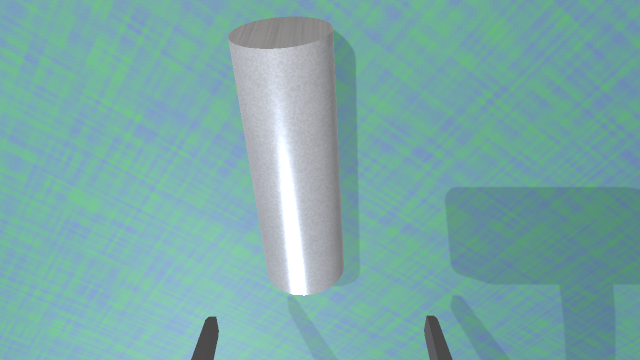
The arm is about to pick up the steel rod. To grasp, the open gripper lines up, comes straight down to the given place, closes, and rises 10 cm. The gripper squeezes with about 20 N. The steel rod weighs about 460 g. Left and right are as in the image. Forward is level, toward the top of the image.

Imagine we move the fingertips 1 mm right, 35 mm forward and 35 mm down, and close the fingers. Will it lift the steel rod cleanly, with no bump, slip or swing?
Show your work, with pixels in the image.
Open fingertips: (227, 167) and (422, 166)
Their height above the table: 15 mm
Way in: clear.
The fingers overlap it by 14 mm from their tips.
Width at the pads: 28 mm
Once gripped, the pads press on it about 5° from head-on.
Weight: about 460 g
Center of mass: (295, 167), 1 mm horizontally from the middle of where it's gripped
The pads can hold that.
Answer: Yes

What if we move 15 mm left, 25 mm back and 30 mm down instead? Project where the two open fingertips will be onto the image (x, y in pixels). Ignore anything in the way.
(200, 304) and (364, 304)
